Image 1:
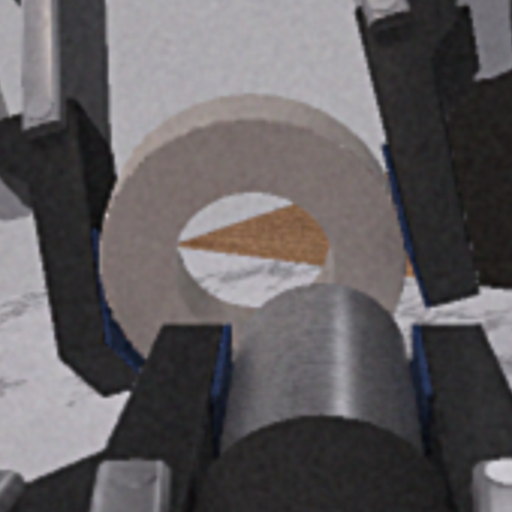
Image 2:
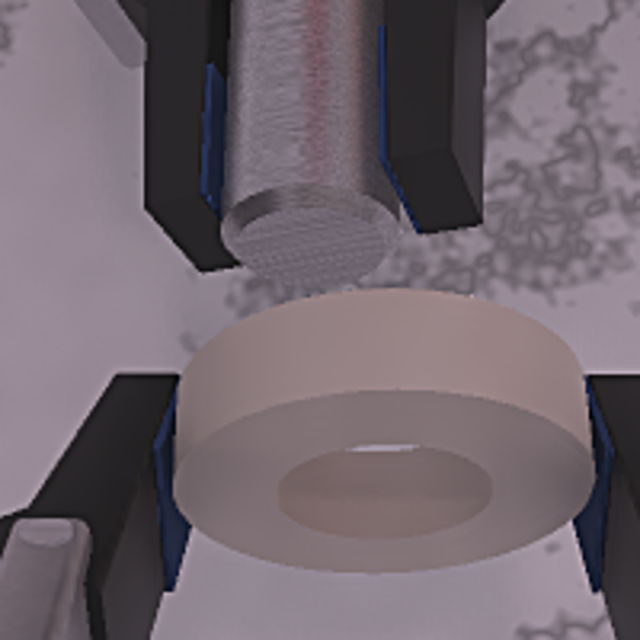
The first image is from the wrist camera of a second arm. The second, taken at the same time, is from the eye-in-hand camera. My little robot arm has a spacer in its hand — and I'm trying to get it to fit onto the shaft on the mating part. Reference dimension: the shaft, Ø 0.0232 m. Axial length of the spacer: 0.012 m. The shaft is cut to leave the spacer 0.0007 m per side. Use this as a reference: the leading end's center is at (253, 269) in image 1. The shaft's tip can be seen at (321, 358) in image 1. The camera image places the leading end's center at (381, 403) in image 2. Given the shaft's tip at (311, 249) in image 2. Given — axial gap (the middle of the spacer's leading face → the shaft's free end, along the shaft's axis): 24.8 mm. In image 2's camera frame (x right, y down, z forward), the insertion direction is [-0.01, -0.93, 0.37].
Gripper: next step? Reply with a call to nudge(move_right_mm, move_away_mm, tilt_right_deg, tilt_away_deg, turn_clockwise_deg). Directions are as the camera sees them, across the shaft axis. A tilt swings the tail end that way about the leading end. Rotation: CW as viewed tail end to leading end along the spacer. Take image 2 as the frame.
nudge(-8.6, 6.9, -1, 5, 0)
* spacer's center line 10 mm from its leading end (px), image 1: (254, 243)
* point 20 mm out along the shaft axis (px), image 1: (321, 303)
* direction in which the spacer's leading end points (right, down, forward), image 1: [0.04, 0.52, -0.85]
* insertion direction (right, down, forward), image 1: [0.00, 0.45, -0.89]
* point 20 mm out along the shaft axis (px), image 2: (309, 390)
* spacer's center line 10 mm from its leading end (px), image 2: (384, 480)
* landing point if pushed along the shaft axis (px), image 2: (379, 220)
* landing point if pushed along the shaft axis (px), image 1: (244, 332)
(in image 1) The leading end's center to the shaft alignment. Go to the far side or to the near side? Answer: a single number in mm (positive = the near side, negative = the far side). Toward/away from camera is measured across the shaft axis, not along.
-2.9
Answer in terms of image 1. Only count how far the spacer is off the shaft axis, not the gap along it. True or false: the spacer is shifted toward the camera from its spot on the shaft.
True
